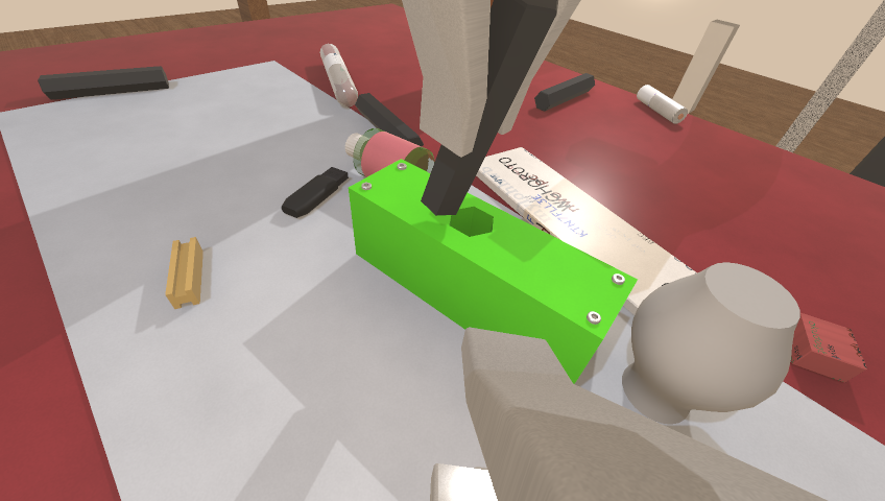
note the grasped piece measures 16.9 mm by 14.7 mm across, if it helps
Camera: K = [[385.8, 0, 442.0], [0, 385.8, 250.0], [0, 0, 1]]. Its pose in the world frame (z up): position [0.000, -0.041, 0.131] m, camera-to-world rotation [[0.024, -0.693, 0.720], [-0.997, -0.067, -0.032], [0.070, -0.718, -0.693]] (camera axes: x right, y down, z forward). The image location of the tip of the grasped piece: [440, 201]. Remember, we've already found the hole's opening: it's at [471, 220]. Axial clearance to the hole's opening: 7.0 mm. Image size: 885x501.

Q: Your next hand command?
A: Tilt the grasped piece's top 13° to the left and 11° away from the viewer, pivoting on its lower end. Twist it 3° anticlockwise, as seen from its top. Shift the grasped piece 13.2 mm to the right and 1.1 mm toward the viewer. Then push it straight in.

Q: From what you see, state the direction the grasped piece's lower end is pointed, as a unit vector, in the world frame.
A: [0.20, 0.22, -0.96]

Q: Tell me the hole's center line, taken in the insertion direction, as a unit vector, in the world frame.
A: [0.00, 0.00, -1.00]

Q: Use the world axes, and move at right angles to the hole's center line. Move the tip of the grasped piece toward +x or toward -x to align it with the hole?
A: -x

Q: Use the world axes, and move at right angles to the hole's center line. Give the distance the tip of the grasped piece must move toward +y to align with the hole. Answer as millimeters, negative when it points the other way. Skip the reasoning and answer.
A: -13.1

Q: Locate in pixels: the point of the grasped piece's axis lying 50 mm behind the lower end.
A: [488, 90]

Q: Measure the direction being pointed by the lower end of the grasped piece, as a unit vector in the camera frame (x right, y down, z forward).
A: [-0.28, 0.54, 0.80]

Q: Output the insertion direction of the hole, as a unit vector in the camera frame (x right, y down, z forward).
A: [-0.07, 0.72, 0.69]

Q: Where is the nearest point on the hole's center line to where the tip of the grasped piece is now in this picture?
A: [473, 206]
